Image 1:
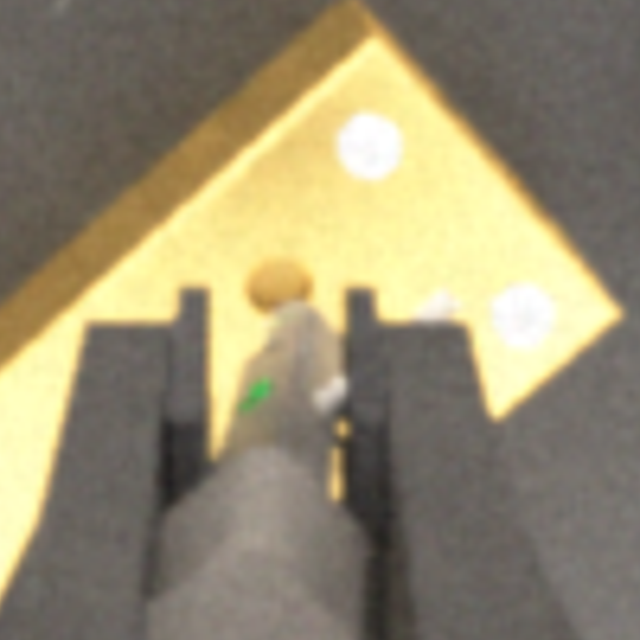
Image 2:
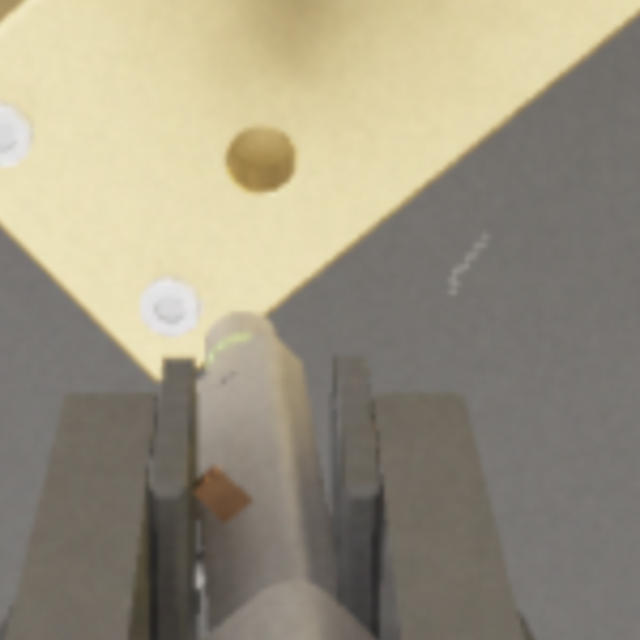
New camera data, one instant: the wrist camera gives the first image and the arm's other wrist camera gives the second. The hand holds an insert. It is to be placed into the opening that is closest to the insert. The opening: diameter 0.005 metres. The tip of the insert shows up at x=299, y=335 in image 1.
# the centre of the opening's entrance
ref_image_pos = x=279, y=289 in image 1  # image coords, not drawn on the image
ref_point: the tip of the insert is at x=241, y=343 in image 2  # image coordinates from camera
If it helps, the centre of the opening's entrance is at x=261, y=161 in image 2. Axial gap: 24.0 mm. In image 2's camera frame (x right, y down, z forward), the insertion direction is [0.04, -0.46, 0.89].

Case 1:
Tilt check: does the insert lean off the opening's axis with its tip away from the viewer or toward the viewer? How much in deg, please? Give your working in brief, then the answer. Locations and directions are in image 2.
Tip at x=241, y=343
30 mm back along its center line: x=272, y=587
If it were straight, that would be at x=215, y=591
The difference has a component of 8.3 px toward the viewer
At about 17.04 px/mm, that's 8.3 / 17.04 = 0.5 mm
Its tail end leans asin(0.5 / 30) = 1° that way, so its tip points away from the viewer
Answer: Away, 1 deg
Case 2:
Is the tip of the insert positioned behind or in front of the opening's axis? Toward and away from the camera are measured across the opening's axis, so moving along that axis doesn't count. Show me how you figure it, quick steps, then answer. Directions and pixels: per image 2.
Image 2: tip at x=241, y=343, opening at x=261, y=161
Image 1: tip at x=299, y=335, opening at x=279, y=289
Let g be the gap along the axis, d the offset away from image 2's camera, and s the offset to the right in image 2
s ≈ -0.1 mm
In image 2 it looks 11.2 mm out along the axis: 0.35 g + 0.94 d = 11.2
In image 1 it looks 3.1 mm out along the axis: 0.25 g - 0.94 d - 0.24 s = 3.1
Solving: g = 23.8 mm, d = 3.1 mm
Answer: Behind
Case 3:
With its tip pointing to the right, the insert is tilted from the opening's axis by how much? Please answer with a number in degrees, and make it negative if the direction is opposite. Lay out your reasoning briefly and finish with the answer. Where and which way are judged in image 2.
Tip at x=241, y=343
30 mm back along its center line: x=272, y=587
If it were straight, that would be at x=215, y=591
The difference has a component of 56.9 px to the right
At about 19.78 px/mm, that's 56.9 / 19.78 = 2.9 mm
Its tail end leans asin(2.9 / 30) = 6° that way, so its tip points to the left
Answer: -6
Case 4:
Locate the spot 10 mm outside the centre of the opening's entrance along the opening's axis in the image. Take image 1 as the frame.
x=284, y=324
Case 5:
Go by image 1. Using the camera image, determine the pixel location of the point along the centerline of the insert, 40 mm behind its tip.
x=255, y=561
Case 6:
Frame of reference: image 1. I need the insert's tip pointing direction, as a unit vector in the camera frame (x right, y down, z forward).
[0.06, -0.29, 0.95]
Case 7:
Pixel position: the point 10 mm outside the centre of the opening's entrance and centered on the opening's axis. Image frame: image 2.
x=256, y=213
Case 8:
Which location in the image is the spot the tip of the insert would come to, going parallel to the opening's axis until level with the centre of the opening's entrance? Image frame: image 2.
x=256, y=201
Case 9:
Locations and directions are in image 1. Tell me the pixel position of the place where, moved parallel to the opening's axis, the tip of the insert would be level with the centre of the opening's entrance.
x=284, y=250
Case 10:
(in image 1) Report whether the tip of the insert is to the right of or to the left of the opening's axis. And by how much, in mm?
Right, 0.4 mm
